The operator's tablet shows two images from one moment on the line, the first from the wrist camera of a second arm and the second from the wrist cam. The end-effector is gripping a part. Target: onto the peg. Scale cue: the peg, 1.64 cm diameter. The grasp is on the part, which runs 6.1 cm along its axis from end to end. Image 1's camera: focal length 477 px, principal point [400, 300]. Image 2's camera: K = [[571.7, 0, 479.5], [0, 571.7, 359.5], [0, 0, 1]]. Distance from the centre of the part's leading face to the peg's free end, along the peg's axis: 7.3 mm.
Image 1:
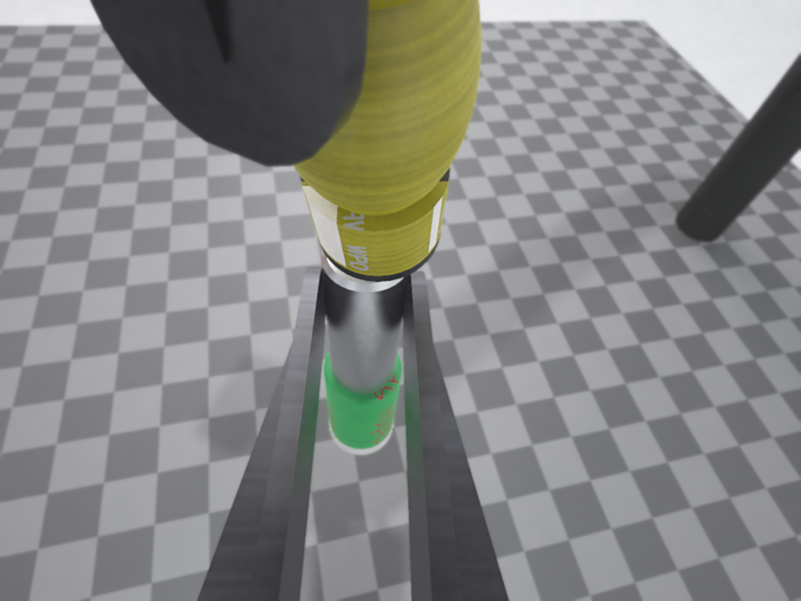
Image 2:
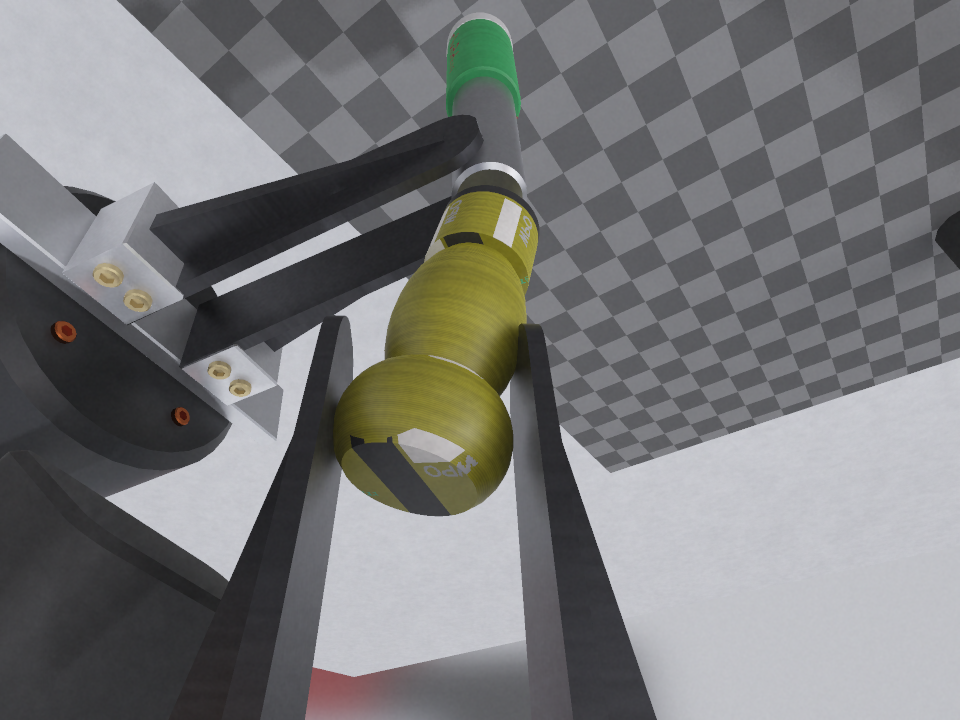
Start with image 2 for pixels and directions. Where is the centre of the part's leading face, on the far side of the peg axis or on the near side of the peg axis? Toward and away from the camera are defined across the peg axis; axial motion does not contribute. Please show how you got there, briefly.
Image 2: leading end at [491, 228], peg at [489, 199]
Image 1: leading end at [379, 227], peg at [366, 252]
Let g be the gap along the axis, d the offset away from image 2's camera, and s the offset to the right in image 2
s ≈ -0.1 mm
In image 2 it looks 5.8 mm out along the axis: 0.54 g + 0.84 d = 5.8
In image 1 it looks 4.3 mm out along the axis: 0.66 g - 0.23 d + 0.72 s = 4.3
Solving: g = 7.4 mm, d = 2.2 mm
Final answer: Far side
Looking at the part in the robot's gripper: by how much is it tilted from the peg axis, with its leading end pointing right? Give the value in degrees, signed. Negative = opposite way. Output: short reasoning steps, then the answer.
Leading end at [491, 228]
50 mm back along its center line: [428, 420]
If it were straight, that would be at [504, 423]
The difference has a component of 75.0 px left
At about 6.52 px/mm, that's 75.0 / 6.52 = 11.5 mm
Its rear end leans asin(11.5 / 50) = 13° that way, so its leading end points right
Final answer: 13
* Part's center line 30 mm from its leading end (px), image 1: [369, 81]
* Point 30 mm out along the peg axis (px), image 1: [371, 99]
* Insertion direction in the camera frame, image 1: [-0.08, 0.58, 0.81]
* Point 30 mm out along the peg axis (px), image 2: [495, 292]
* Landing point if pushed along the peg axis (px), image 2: [489, 208]
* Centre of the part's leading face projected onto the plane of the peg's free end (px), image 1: [377, 255]
